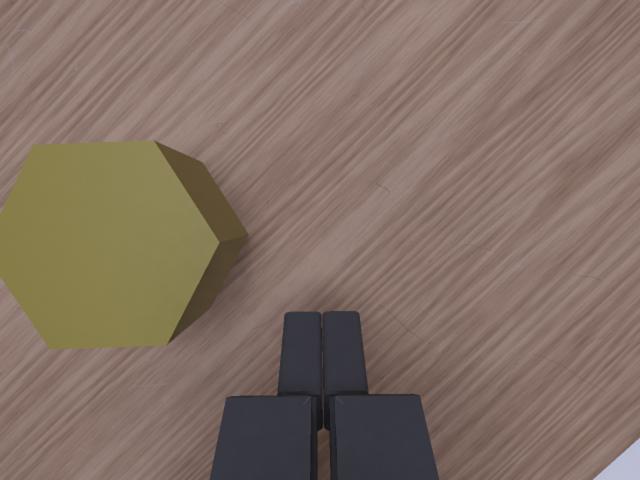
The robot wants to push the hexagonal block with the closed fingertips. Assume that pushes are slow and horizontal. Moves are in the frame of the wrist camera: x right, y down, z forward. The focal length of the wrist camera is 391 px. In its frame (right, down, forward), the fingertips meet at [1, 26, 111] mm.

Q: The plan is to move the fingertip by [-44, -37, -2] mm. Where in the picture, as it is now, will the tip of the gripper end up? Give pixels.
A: [165, 201]

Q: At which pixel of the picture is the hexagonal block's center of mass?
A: [138, 241]

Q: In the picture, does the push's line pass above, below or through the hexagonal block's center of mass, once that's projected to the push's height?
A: Above it

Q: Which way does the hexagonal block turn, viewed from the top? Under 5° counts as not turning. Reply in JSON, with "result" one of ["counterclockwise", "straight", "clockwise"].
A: {"result": "counterclockwise"}
